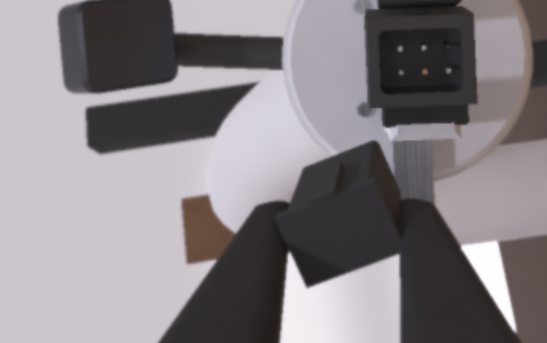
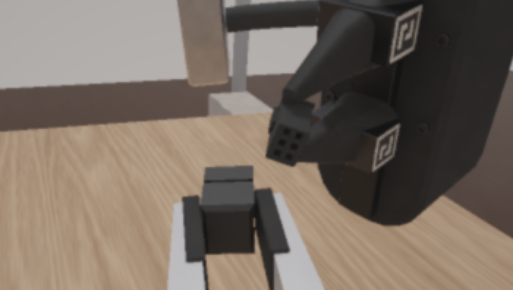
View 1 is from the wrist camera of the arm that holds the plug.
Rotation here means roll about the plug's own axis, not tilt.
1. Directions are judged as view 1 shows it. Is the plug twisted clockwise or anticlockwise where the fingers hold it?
anticlockwise

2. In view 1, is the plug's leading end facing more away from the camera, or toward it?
away

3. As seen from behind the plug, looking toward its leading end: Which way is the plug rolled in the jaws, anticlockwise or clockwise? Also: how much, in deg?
20.5° anticlockwise

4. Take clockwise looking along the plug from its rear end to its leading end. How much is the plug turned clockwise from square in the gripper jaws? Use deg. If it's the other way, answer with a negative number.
-20.5

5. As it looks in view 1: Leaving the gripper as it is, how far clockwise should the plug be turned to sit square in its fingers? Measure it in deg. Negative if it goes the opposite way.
20.5
